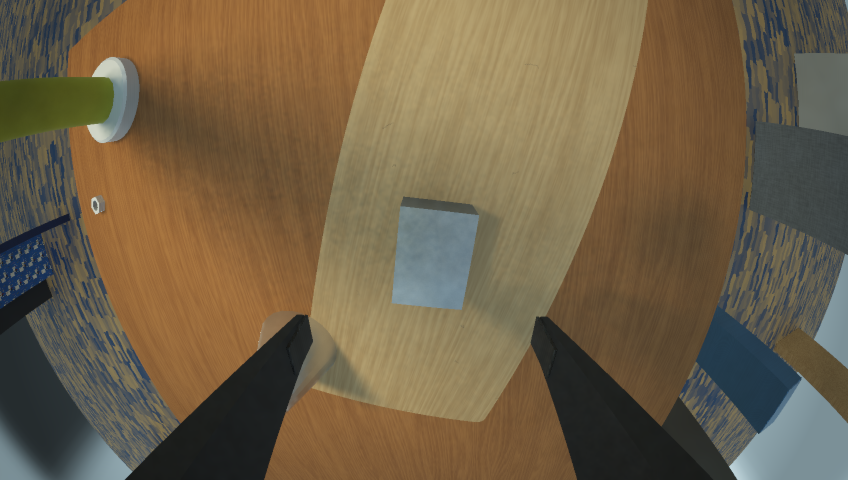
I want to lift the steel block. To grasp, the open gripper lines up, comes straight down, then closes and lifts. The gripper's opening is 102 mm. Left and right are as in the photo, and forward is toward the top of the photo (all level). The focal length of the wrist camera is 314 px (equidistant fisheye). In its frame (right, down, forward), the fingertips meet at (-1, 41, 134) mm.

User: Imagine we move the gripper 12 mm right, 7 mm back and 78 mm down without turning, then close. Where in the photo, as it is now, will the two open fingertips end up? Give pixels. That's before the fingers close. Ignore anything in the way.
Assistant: (365, 270) and (513, 271)

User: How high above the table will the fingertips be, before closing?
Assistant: 39 mm

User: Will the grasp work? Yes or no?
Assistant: No

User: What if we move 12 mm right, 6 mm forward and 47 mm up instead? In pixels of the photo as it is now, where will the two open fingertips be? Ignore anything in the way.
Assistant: (299, 397) and (602, 389)

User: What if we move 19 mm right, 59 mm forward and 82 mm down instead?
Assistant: (370, 171) and (530, 174)
